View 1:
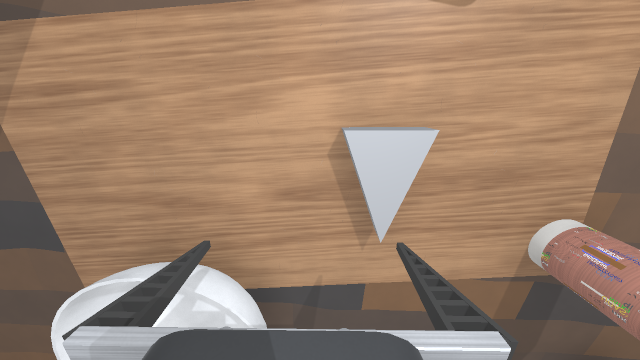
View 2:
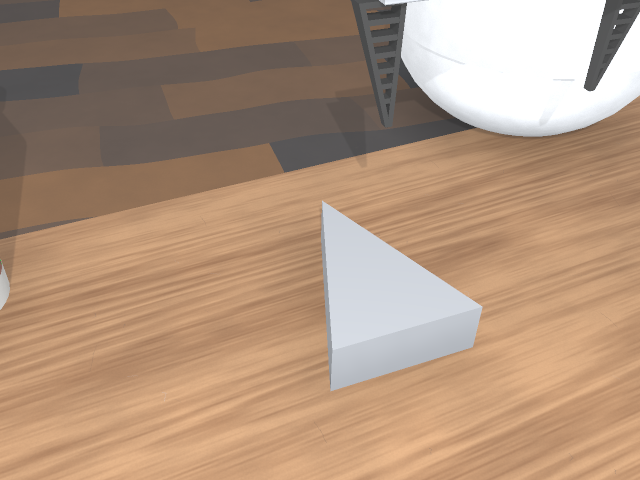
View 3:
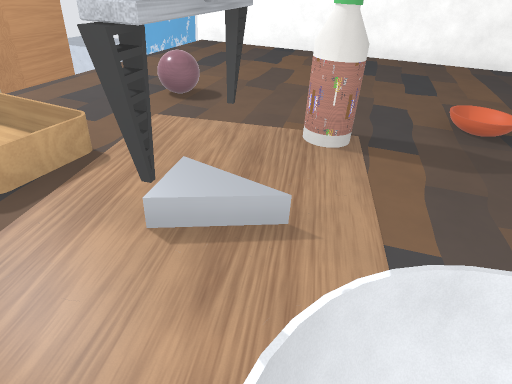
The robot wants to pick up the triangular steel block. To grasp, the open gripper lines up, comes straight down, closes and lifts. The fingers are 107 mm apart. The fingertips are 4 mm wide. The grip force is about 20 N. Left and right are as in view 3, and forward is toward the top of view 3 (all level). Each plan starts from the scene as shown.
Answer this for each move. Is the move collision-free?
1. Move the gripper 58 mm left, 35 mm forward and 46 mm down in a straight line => Yes.
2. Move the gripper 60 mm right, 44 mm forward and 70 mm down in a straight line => Yes.
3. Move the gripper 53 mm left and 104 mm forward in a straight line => Yes.
